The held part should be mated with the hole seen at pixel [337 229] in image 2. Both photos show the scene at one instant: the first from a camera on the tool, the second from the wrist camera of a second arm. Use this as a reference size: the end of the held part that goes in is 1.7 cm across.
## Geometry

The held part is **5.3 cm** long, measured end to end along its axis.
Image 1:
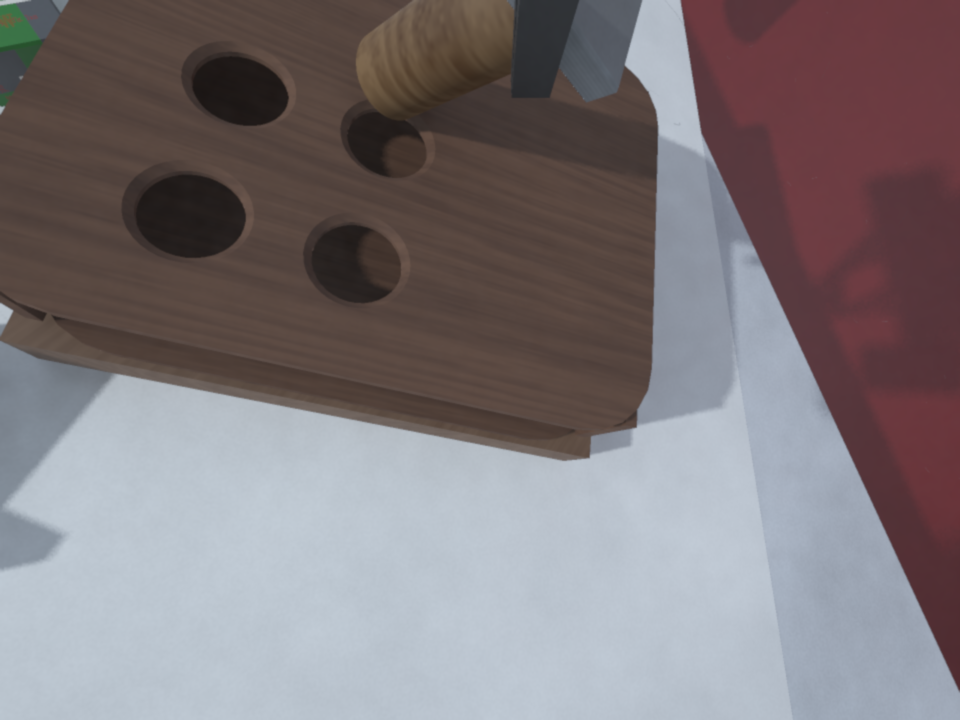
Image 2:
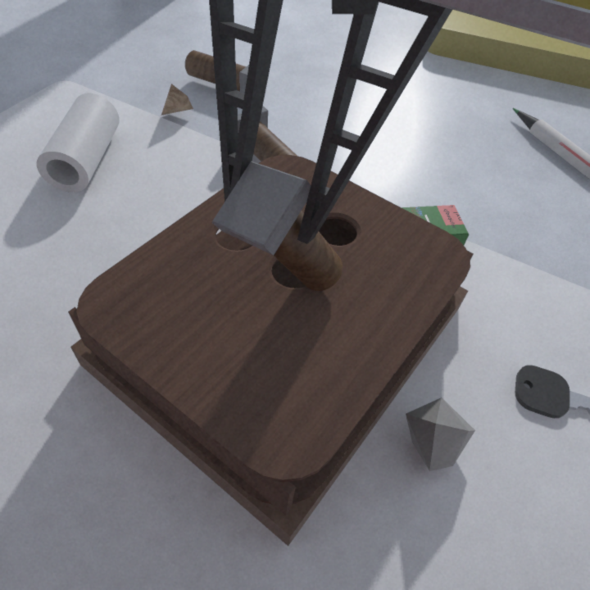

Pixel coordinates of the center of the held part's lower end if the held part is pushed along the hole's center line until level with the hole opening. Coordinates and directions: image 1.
(384, 92)

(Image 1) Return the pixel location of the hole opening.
(240, 84)

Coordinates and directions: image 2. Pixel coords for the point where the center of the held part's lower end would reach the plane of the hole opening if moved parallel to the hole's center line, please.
(322, 278)

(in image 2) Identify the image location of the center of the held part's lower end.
(323, 272)

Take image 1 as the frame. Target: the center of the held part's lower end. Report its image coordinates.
(386, 79)

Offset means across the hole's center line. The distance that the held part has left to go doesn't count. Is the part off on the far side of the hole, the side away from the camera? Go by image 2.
No

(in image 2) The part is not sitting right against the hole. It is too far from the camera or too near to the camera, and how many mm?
Too near to the camera, by 29 mm.

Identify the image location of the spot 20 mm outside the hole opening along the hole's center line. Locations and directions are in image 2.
(343, 192)

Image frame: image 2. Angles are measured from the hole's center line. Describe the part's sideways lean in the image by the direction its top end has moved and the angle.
Left, 26°

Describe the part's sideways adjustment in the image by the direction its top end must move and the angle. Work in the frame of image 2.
Right, 26°

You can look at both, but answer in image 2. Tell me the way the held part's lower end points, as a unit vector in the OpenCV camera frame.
[0.42, 0.37, 0.83]

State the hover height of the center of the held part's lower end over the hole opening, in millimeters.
4 mm

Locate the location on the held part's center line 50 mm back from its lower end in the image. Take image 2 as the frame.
(262, 206)

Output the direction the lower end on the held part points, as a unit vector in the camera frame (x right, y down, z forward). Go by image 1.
[-0.69, -0.13, 0.72]

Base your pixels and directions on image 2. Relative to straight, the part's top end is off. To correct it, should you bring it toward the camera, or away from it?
away

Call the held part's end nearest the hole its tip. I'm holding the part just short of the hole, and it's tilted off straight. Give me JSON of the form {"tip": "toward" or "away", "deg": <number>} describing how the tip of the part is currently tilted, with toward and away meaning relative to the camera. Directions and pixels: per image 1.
{"tip": "away", "deg": 22}

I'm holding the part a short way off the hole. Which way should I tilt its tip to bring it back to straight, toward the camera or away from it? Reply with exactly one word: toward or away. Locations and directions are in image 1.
toward
